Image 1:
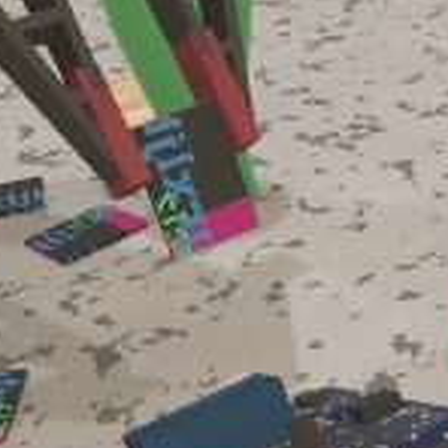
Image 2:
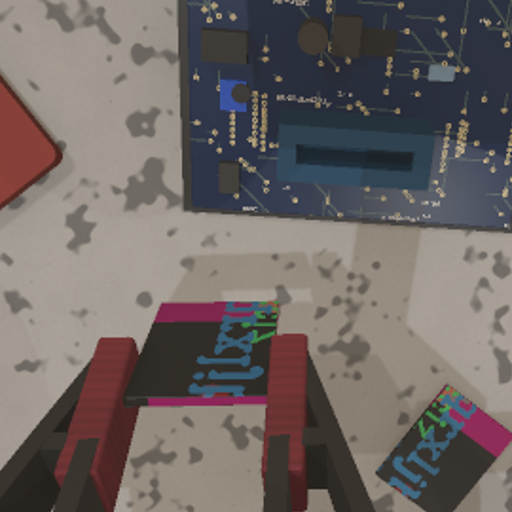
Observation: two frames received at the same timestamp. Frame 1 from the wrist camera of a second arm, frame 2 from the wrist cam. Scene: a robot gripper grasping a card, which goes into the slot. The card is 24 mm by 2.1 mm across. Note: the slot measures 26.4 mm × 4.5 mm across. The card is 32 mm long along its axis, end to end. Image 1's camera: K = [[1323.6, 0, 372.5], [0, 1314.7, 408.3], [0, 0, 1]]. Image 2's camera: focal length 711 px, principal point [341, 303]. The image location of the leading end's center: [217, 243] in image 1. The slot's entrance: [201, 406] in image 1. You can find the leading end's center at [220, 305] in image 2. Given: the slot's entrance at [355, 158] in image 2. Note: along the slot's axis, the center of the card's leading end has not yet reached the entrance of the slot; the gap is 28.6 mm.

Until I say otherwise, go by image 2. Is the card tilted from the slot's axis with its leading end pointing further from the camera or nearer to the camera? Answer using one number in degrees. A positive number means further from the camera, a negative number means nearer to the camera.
0

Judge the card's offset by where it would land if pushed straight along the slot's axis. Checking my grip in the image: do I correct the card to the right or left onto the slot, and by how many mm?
Right, 25.1 mm

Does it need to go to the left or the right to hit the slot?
right

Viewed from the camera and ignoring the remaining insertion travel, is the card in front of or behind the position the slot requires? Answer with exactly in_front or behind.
behind

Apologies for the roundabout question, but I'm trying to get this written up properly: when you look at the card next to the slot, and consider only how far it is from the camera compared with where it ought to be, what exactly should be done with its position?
Move it closer to the camera

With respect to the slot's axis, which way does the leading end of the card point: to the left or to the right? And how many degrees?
0 degrees

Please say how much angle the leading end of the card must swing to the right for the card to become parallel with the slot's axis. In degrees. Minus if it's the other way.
0

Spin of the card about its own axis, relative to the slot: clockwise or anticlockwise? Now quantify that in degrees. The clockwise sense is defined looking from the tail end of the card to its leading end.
Anticlockwise, 5 degrees

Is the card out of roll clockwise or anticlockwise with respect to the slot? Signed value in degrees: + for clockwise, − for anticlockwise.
-5

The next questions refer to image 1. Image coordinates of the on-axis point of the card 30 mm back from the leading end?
[172, 122]

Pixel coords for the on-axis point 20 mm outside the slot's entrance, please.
[168, 322]

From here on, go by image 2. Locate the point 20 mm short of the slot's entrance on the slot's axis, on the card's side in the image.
[358, 189]

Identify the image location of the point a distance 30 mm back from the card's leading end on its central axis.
[197, 394]

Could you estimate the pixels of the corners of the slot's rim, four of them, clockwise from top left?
[297, 144], [414, 153], [411, 172], [296, 163]

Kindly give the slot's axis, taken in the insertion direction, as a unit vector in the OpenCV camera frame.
[-0.02, -0.49, 0.87]

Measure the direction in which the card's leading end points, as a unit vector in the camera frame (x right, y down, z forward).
[-0.02, -0.49, 0.87]

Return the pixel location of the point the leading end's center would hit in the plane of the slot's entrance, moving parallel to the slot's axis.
[236, 246]

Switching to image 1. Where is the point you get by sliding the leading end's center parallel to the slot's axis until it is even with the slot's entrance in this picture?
[258, 353]

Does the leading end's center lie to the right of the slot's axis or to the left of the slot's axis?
Right

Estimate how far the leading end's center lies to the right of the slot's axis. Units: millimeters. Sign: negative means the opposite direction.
16.6
